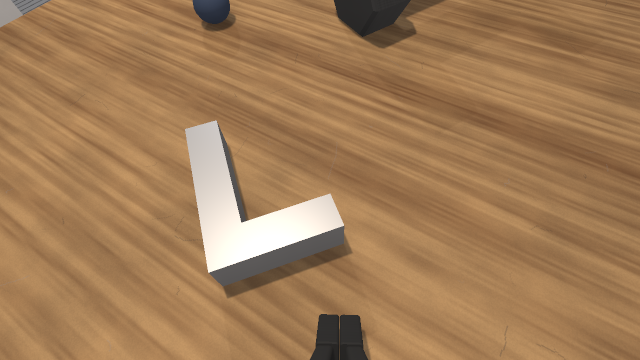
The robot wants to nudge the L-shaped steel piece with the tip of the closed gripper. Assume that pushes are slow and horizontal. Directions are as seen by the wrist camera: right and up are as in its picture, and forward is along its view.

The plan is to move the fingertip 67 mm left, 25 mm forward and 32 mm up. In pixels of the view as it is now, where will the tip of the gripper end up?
(215, 249)

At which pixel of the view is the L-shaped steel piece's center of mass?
(243, 207)

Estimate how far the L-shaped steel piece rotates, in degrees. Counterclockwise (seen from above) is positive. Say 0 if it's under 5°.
-21

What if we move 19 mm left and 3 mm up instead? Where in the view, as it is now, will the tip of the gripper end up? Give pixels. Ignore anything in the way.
(299, 320)
